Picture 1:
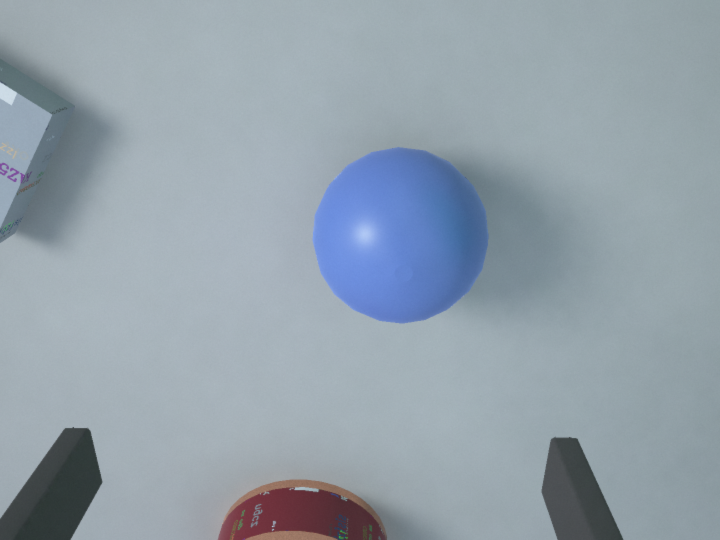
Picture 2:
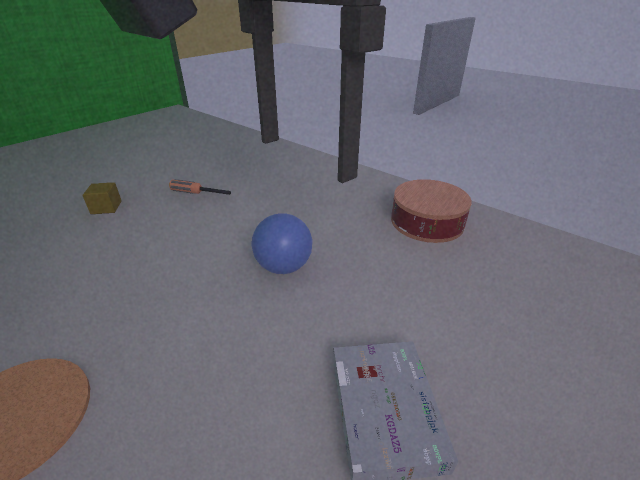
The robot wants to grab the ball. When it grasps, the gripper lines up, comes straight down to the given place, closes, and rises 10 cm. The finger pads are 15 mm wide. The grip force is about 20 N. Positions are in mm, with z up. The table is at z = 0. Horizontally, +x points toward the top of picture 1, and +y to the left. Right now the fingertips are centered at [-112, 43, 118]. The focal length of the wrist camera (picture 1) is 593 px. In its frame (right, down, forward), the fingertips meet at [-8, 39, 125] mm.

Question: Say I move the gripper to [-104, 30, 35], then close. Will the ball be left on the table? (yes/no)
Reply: no
